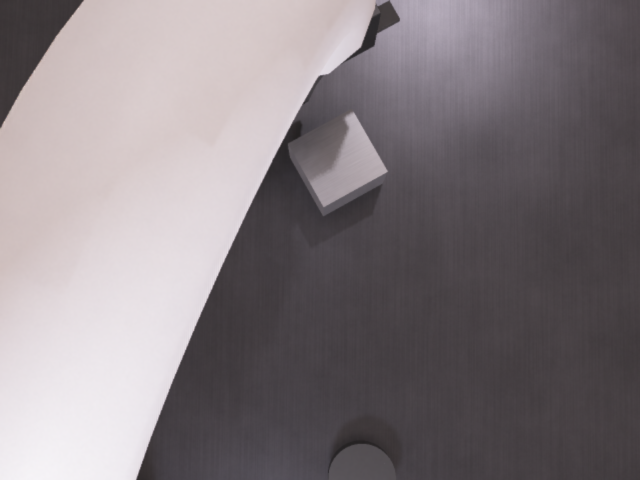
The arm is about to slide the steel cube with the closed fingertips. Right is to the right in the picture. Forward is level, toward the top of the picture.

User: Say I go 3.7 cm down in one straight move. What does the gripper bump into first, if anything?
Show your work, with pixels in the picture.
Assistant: Path of the gripper's tip: (302, 102) to (302, 114)
Height above the table: 2.4 cm to -1.3 cm
After 2.5 cm, a finger hits the table at (302, 107).
Answer: The table
